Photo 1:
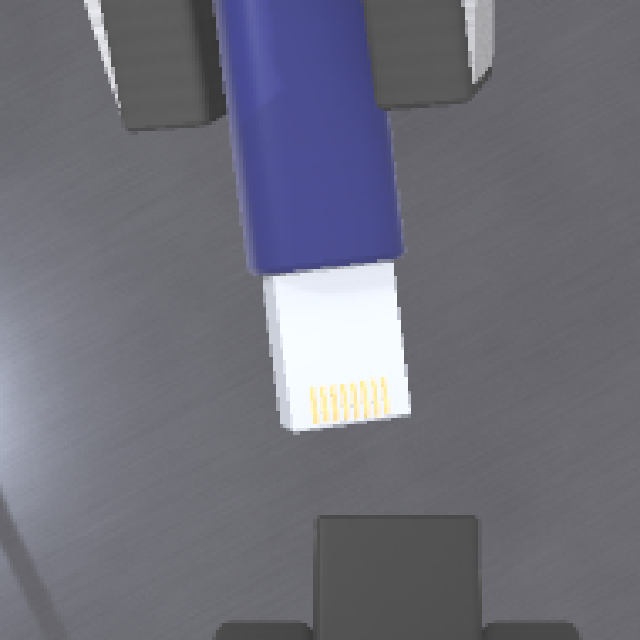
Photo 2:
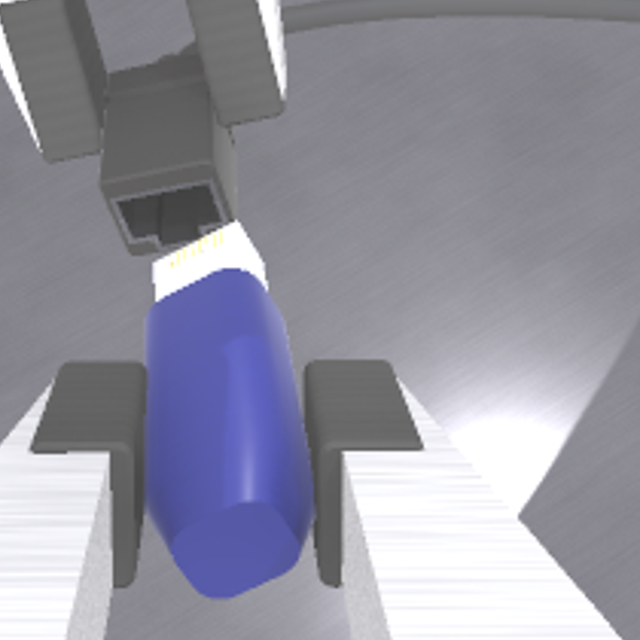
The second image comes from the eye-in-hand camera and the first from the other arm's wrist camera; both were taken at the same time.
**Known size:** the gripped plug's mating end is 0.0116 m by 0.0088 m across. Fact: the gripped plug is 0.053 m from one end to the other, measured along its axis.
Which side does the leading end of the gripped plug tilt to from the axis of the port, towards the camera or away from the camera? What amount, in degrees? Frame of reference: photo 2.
19° away
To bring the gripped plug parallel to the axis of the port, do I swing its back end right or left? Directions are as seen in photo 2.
left
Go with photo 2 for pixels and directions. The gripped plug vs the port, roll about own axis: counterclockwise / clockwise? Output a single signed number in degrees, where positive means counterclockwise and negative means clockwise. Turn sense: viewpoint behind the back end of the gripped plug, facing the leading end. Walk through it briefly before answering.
Across its leading end, its midline runs from [167, 282] to [250, 240]
Matched to the port, that would run from [163, 273] to [254, 249]
So it's rolled about 14° counterclockwise
Final answer: 14
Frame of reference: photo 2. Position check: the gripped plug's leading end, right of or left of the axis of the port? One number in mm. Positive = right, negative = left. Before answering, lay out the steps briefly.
Leading end at [208, 261], port at [169, 211]
Gap along the axis ≈ 10.0 mm
Pushed straight in, it lands at [207, 204]
Its miss has a component of 38.0 px right
Scale that way ≈ 7.75 px/mm
Offset = 38.0 / 7.75 = 4.9 mm
Final answer: 4.9
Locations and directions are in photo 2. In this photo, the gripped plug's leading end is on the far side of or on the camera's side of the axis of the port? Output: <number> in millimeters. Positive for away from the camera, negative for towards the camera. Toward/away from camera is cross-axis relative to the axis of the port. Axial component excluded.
-1.3
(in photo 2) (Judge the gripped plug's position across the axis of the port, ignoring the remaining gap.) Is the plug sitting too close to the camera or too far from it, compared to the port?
Too close
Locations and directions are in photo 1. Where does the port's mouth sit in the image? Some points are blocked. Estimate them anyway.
[397, 523]
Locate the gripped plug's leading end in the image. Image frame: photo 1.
[345, 421]
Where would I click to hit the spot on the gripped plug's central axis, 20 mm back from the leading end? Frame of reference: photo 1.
[319, 215]
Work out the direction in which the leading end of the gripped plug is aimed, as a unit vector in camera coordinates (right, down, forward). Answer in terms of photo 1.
[0.12, 0.99, 0.11]
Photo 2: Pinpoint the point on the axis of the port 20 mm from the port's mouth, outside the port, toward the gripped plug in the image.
[167, 330]
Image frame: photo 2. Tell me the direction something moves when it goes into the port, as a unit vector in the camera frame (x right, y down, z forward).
[-0.01, -0.68, 0.73]
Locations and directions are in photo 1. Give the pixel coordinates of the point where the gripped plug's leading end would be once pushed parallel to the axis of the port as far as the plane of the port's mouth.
[344, 523]
